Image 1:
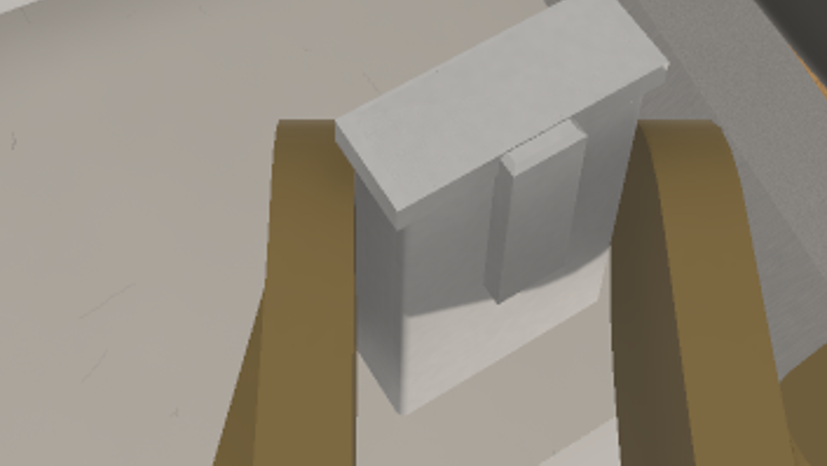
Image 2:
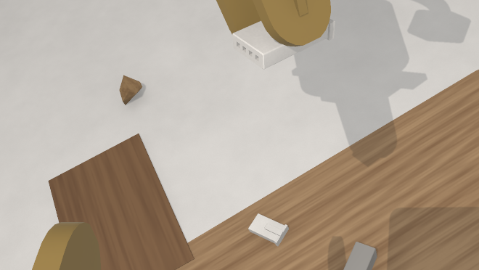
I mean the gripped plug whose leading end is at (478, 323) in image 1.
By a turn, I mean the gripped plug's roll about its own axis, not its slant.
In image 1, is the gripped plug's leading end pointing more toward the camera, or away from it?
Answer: away
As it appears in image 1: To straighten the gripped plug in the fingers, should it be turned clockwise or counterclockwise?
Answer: clockwise
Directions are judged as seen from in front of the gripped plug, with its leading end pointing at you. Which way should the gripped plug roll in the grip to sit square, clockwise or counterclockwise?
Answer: counterclockwise
